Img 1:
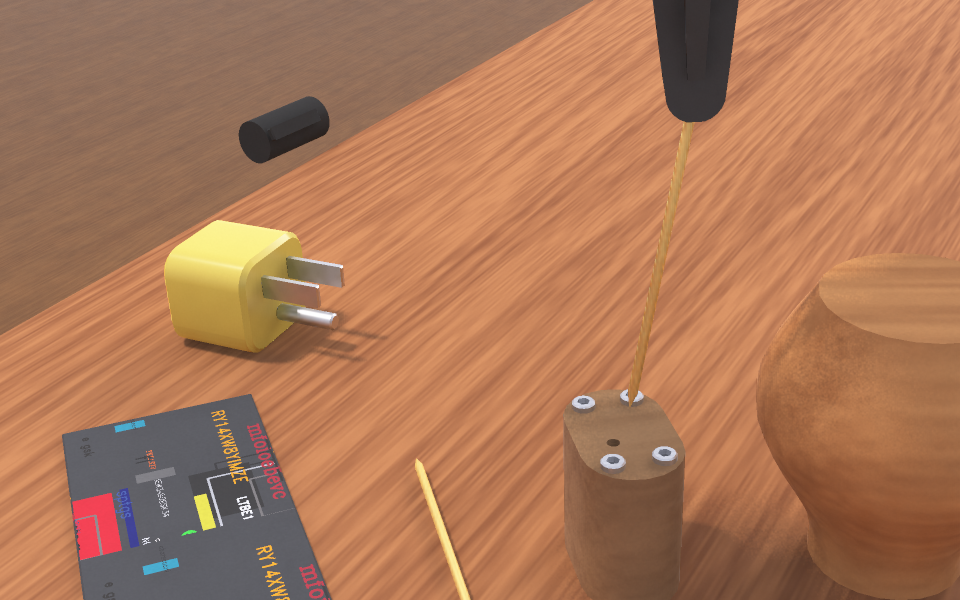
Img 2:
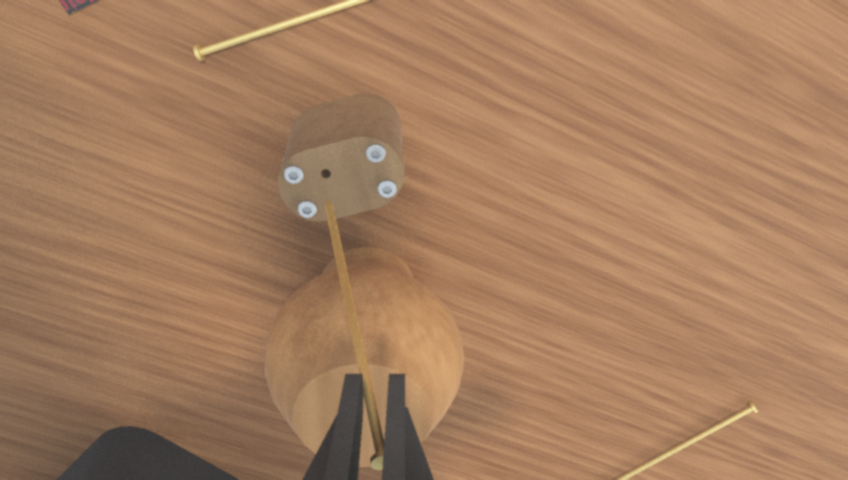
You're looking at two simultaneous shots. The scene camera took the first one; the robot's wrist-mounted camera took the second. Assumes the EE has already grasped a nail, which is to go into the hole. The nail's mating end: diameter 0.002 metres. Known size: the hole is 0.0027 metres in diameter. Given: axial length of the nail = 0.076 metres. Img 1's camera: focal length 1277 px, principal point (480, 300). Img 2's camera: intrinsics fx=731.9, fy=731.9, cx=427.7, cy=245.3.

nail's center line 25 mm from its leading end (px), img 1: (655, 285)
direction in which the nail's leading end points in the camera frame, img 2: [-0.23, -0.65, 0.72]
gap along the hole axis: 8.1 mm
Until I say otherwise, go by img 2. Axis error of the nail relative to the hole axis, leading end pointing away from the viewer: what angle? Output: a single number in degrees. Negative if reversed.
-8.3
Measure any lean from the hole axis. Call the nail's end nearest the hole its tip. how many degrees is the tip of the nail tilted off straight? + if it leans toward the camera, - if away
+8.3°
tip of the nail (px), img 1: (629, 406)
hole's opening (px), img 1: (613, 442)
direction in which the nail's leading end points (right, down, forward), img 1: [-0.15, 0.94, 0.31]
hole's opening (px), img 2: (325, 173)
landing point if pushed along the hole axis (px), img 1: (629, 440)
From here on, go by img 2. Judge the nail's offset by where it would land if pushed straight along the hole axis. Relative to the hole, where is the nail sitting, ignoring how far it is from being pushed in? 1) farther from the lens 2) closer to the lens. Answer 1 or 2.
1
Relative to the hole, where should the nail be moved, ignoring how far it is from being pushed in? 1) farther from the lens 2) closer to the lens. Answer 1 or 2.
2
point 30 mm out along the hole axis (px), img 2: (316, 232)
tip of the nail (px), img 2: (327, 199)
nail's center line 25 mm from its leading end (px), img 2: (341, 266)
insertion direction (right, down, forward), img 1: [0.04, 0.88, 0.47]
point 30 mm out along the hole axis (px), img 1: (615, 309)
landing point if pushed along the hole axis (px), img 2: (329, 184)
